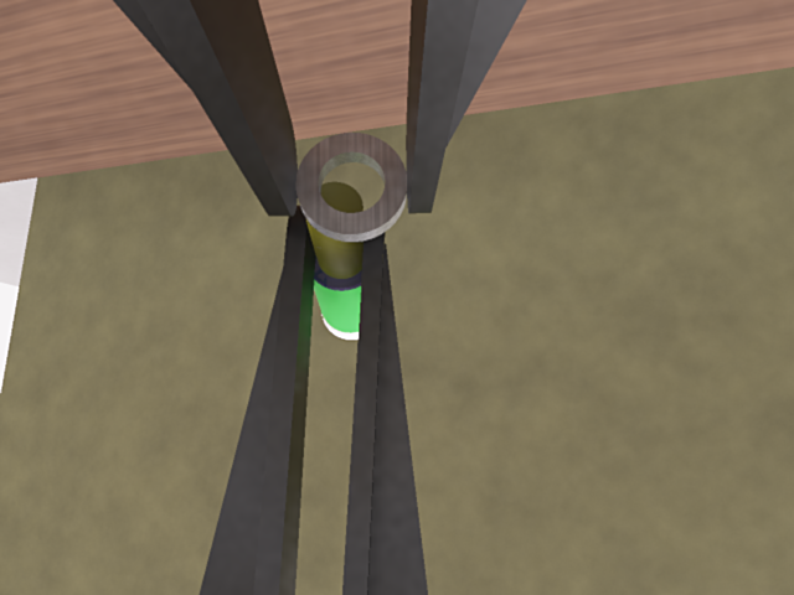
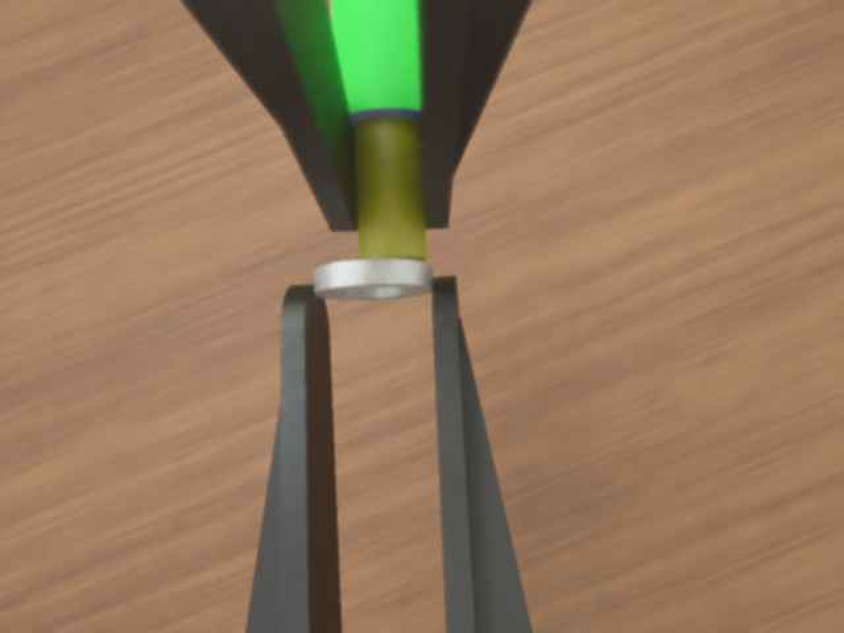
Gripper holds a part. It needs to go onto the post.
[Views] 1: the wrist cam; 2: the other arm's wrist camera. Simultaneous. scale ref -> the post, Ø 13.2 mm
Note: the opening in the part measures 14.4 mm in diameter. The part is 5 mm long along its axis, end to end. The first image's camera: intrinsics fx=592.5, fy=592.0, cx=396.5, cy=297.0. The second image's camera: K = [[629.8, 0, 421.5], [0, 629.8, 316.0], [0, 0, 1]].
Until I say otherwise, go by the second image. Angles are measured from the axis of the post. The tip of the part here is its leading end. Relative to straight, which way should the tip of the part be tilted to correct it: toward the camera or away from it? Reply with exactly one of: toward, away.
toward
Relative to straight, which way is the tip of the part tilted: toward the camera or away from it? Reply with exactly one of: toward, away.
away
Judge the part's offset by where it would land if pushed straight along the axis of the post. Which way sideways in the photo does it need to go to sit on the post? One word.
right
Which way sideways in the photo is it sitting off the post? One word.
left
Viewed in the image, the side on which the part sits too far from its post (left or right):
Left
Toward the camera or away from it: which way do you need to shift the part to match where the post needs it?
Toward
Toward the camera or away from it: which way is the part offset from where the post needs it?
Away
